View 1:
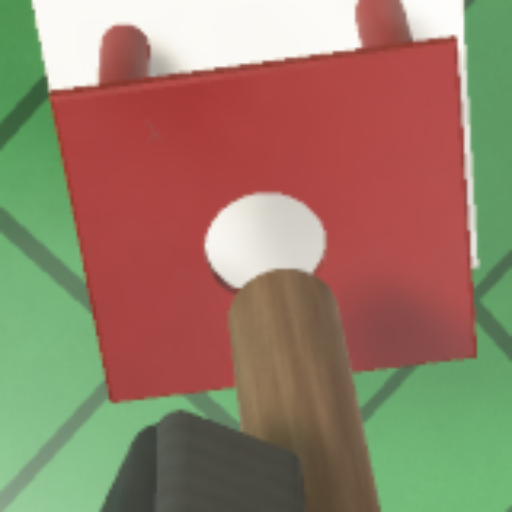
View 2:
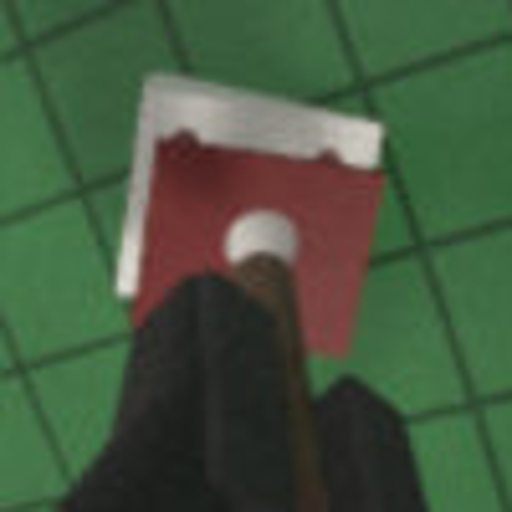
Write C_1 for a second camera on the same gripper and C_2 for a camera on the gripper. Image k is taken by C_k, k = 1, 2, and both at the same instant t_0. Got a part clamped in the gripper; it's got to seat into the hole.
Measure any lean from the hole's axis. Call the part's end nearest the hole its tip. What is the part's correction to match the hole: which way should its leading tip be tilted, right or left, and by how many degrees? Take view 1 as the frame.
Right, 2.0 degrees
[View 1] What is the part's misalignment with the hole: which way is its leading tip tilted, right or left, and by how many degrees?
Left, 2.0 degrees
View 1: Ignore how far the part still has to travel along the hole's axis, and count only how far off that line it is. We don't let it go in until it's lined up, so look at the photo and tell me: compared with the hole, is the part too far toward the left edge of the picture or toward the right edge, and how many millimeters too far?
Toward the right edge, 1.1 mm
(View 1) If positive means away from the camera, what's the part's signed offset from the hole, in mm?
-0.9 mm
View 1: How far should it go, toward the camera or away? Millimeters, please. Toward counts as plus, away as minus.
-0.9 mm
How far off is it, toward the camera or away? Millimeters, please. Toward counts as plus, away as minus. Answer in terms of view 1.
+0.9 mm
